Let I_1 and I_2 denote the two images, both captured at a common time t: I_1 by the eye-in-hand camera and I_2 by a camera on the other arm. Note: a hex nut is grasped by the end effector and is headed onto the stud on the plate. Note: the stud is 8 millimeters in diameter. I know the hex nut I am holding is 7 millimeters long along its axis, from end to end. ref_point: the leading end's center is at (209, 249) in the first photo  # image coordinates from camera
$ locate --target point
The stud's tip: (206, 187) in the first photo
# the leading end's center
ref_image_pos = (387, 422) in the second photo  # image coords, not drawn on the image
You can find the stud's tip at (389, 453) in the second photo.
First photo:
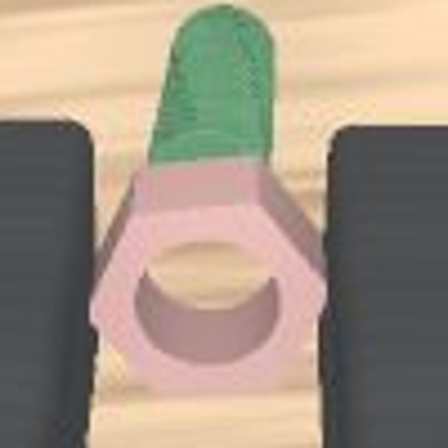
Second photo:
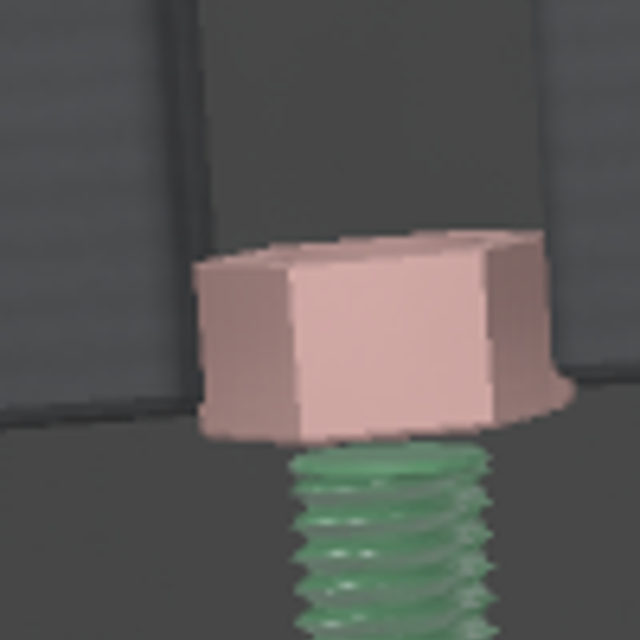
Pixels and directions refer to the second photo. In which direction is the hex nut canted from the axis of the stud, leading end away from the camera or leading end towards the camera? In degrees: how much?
0 degrees

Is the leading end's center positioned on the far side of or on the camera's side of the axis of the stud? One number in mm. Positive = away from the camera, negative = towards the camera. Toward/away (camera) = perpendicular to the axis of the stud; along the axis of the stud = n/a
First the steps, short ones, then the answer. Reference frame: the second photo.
The second photo: leading end at (387, 422), stud at (389, 453)
The first photo: leading end at (209, 249), stud at (206, 187)
Let g be the gap along the axis, d the offset away from the second photo's camera, and s the offset to the right in the second photo
s ≈ 0.0 mm
In the second photo it looks 1.2 mm out along the axis: 0.99 g + 0.11 d = 1.2
In the first photo it looks 3.8 mm out along the axis: 0.45 g + 0.88 d + 0.16 s = 3.8
Solving: g = 0.8 mm, d = 3.9 mm
=> 3.9
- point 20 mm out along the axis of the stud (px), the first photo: (183, 359)
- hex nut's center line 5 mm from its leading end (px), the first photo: (208, 289)
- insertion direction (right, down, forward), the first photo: [0.07, -0.43, 0.90]
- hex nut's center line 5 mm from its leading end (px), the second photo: (378, 295)
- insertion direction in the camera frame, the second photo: [0.04, 0.97, 0.25]
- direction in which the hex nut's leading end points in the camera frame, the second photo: [0.08, 0.96, 0.25]
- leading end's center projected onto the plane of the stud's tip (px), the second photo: (388, 442)
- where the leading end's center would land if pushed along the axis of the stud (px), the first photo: (210, 243)
